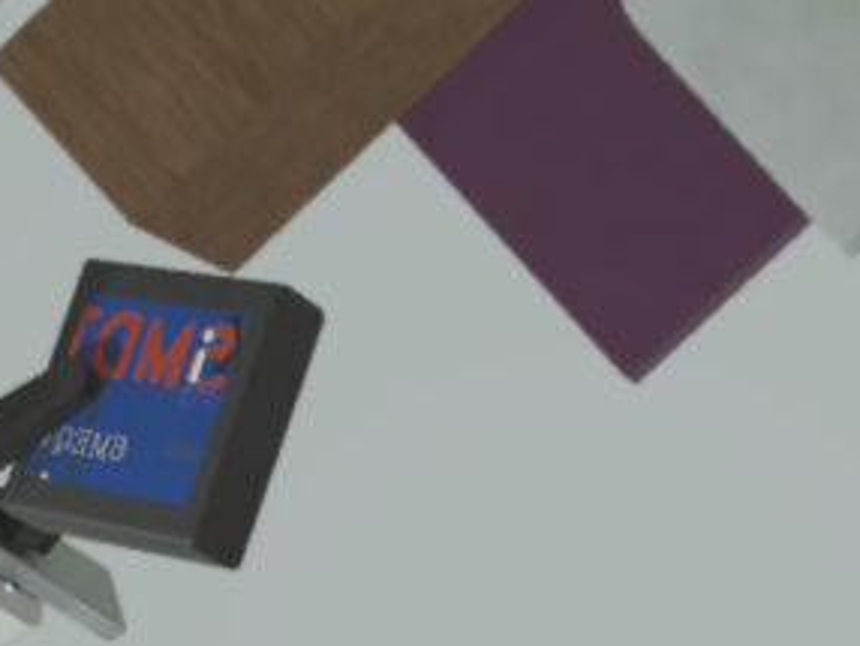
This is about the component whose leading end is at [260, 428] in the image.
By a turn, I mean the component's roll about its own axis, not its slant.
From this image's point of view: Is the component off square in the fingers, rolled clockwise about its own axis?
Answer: No
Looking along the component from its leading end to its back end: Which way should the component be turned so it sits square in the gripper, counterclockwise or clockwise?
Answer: Clockwise
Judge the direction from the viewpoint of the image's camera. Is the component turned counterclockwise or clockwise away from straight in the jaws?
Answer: Counterclockwise
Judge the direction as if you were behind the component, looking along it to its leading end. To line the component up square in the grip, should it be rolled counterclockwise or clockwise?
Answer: Counterclockwise
